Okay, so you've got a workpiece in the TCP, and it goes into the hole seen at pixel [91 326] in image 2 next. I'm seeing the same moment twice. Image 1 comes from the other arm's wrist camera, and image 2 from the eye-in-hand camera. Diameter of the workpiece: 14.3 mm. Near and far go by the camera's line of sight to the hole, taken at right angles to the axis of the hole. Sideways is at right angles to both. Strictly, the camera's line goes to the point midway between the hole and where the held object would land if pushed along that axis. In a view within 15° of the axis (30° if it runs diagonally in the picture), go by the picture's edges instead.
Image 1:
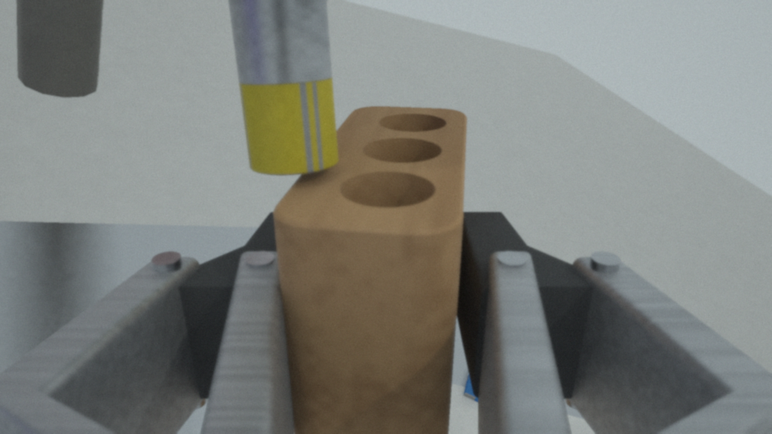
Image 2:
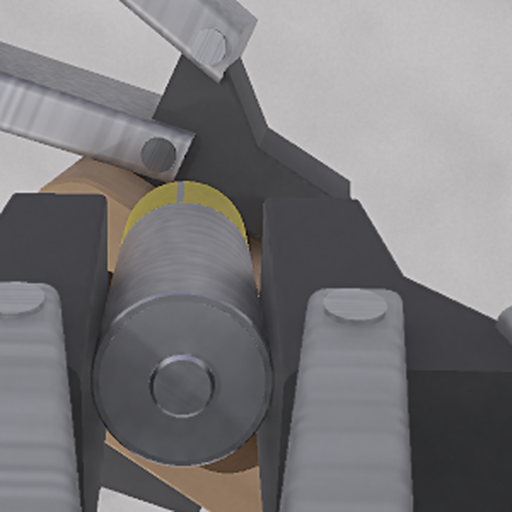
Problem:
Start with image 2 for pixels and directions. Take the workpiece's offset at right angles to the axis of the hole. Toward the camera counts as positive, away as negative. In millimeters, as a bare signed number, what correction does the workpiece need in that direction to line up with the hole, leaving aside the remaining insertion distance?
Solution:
-15.7

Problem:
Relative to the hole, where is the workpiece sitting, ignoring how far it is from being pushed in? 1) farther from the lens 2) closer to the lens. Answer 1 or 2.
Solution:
2

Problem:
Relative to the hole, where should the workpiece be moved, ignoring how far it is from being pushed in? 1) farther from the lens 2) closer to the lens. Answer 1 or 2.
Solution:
1

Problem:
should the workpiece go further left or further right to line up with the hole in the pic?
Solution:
further left

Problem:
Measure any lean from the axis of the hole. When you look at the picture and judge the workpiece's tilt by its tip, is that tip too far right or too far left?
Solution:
The tip is too far left.
